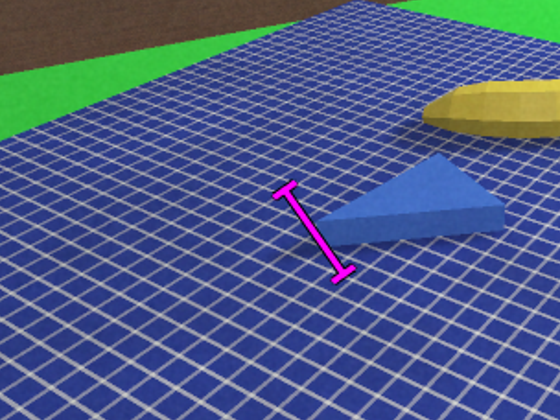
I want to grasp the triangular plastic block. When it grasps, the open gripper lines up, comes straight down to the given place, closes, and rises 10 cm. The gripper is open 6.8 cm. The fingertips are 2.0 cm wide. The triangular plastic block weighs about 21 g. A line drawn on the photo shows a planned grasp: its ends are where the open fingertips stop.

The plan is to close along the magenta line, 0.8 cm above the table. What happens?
It's held firmly, and lifts cleanly.
